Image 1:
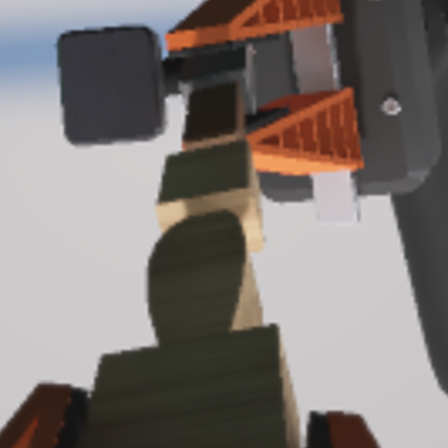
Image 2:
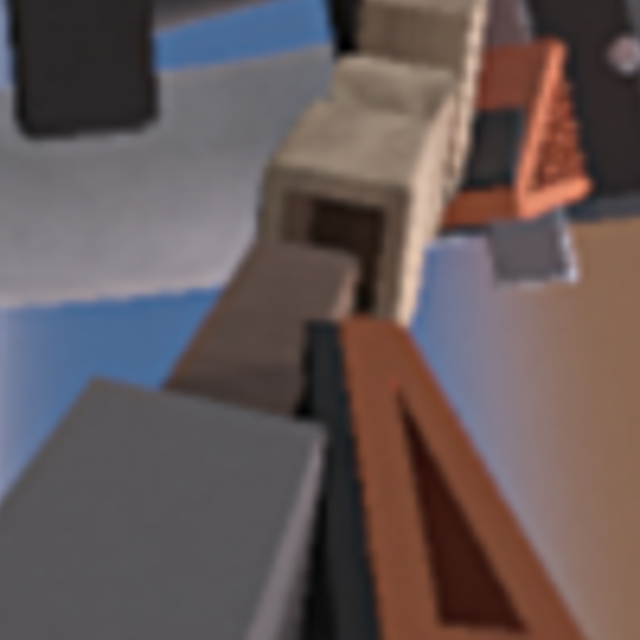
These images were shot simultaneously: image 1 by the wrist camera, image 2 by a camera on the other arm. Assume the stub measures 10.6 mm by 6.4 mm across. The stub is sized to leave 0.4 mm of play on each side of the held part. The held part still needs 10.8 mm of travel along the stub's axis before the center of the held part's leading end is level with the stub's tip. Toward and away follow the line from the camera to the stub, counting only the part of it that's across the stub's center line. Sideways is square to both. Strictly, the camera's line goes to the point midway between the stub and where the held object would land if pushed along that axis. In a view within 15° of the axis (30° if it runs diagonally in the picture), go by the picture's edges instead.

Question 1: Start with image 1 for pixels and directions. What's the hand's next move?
It's lined up and straight, so slide it straight on.

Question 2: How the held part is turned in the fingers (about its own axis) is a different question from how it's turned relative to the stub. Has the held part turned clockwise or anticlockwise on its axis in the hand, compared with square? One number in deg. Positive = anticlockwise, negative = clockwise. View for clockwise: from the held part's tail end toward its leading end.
18
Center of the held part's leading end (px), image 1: (213, 174)
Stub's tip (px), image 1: (213, 151)
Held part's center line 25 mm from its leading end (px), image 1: (209, 236)
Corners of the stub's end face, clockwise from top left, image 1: (186, 143), (234, 133), (240, 158), (192, 168)
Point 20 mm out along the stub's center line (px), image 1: (210, 193)
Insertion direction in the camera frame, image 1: [0.06, -0.28, 0.96]
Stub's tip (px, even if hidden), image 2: (296, 325)
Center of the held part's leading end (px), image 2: (325, 279)
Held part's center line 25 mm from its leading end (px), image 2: (365, 191)
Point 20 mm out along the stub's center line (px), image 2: (337, 239)
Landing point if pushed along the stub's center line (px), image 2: (302, 328)
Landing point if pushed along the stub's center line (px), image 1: (214, 152)
